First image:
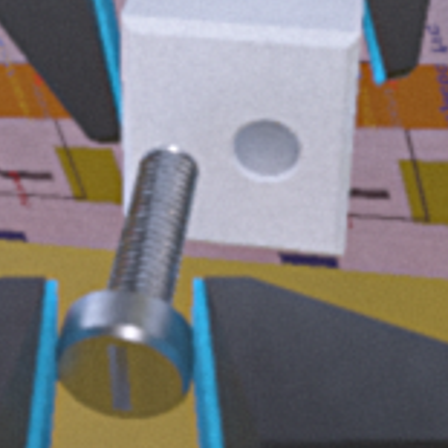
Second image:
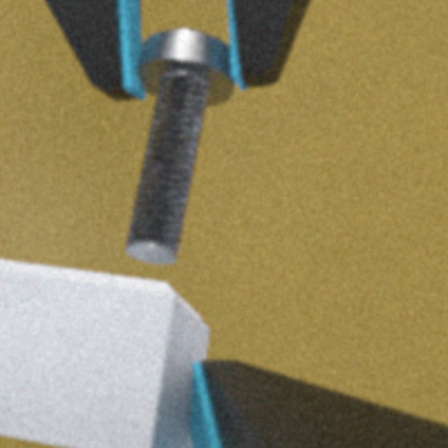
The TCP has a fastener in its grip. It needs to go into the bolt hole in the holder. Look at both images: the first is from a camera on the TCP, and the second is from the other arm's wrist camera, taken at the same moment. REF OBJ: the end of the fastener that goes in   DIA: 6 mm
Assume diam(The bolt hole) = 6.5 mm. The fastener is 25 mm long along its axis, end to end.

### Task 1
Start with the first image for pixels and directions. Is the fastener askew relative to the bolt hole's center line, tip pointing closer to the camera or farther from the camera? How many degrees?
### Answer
8 degrees closer

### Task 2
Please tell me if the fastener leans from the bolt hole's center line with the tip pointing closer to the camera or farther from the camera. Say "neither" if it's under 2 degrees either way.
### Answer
Closer

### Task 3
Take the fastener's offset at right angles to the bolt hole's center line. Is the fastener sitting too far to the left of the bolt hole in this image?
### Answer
Yes

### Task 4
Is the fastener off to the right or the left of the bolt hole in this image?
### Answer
The left
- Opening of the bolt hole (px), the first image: (266, 151)
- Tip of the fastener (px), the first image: (169, 167)
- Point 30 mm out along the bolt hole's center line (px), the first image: (229, 361)
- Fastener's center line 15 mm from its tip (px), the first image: (142, 284)
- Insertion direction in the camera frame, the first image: [0.17, -0.46, 0.87]
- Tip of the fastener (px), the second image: (150, 255)
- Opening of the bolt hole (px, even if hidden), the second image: (65, 285)
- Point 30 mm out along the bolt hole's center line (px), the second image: (111, 29)
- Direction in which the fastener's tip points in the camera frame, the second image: [-0.21, 0.91, -0.36]
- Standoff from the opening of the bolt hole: 4.5 mm
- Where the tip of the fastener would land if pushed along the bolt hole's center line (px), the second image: (144, 296)
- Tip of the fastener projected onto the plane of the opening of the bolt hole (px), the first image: (176, 142)
